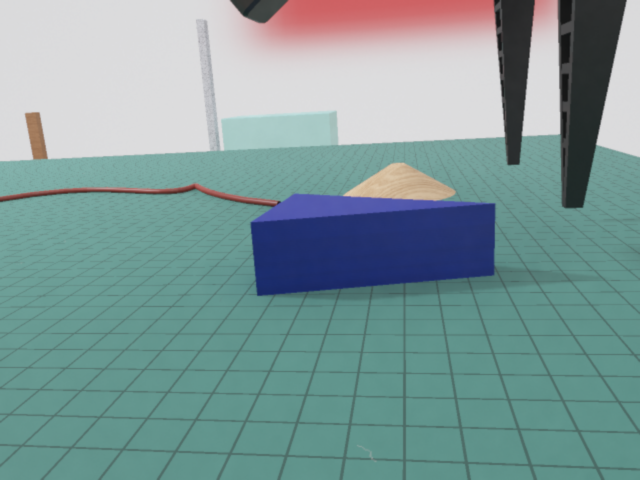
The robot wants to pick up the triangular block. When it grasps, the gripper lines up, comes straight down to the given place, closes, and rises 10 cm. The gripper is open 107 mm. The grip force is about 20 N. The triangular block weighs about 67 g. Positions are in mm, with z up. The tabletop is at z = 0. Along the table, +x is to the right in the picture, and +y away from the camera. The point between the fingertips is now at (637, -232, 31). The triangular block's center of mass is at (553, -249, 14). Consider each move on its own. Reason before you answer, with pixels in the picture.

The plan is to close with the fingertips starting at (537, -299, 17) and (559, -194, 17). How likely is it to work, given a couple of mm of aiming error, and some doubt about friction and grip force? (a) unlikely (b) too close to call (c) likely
Open fingertips: (302, 273) and (350, 207)
Their height above the table: 17 mm
Way in: clear.
The fingers overlap it by 12 mm from their tips.
Width at the pads: 45 mm
Once gripped, the pads press on it about 20° from head-on.
Weight: about 67 g
Center of mass: (345, 239), 6 mm horizontally from the middle of where it's gripped
The pads can hold that.
Answer: c

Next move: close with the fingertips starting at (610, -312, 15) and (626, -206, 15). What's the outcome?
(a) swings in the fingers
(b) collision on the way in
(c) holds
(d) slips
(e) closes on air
Open fingertips: (543, 279) and (492, 207)
Their height above the table: 15 mm
Way in: clear.
Between the pads: nothing. They close 4 mm to the side of it.
Answer: e

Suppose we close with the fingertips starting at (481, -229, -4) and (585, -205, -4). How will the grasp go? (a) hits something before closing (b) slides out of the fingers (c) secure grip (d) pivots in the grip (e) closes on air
Open fingertips: (185, 278) and (407, 250)
Their height above the table: -4 mm
Way in: a finger hits the table at (175, 273).
Answer: a

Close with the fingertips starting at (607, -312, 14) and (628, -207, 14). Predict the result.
Open fingertips: (532, 284) and (496, 210)
Their height above the table: 14 mm
Way in: clear.
Between the pads: nothing. They close 3 mm to the side of it.
Answer: The fingers miss it, and close on air.

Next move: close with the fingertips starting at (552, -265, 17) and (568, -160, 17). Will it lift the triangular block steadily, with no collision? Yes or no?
Open fingertips: (343, 243) and (364, 193)
Their height above the table: 17 mm
Way in: a finger hits the triangular block at (333, 217).
Answer: No
